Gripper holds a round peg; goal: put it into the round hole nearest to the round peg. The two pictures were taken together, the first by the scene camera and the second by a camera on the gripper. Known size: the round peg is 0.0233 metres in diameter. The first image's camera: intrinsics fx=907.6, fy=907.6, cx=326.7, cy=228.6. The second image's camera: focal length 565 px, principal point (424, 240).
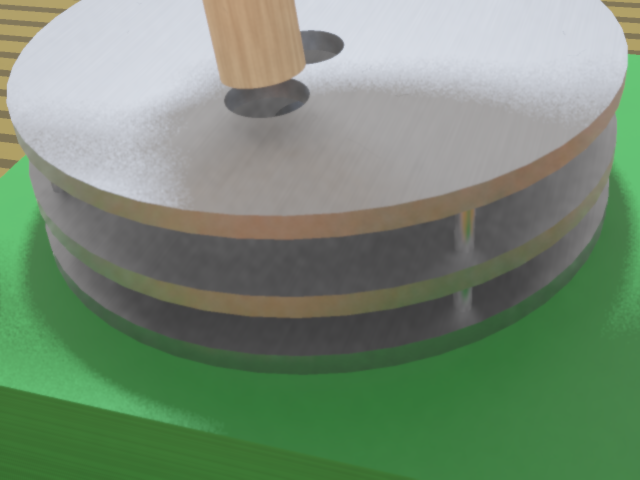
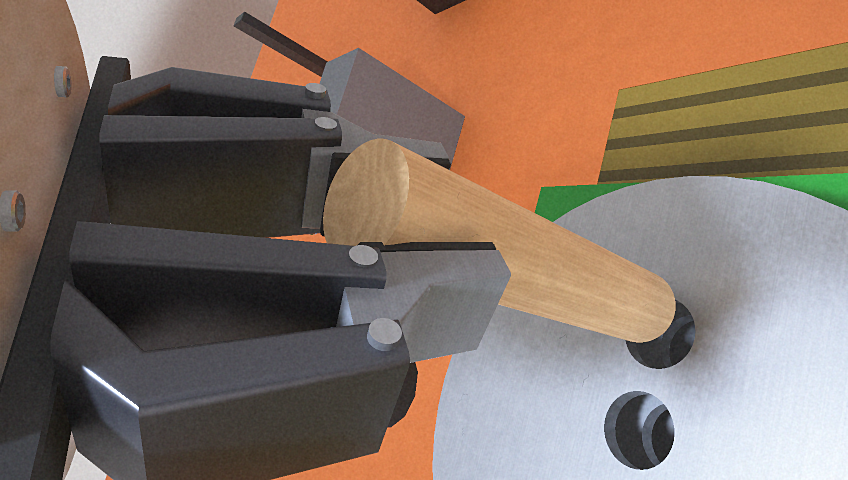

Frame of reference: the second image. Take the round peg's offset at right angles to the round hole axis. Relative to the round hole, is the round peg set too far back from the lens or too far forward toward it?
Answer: Too far back from the lens, 3.7 mm.
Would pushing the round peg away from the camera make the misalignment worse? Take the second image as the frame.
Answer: Yes
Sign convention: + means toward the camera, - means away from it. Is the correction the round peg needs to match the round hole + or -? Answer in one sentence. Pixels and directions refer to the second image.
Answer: The correction is +.
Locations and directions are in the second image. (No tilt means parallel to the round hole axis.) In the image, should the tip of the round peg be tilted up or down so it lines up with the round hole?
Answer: down
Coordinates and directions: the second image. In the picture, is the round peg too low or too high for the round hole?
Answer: It's too high in the picture.
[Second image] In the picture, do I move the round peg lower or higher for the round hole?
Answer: Move it lower in the picture.
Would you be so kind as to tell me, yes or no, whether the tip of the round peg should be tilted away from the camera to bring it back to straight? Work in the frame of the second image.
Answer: No
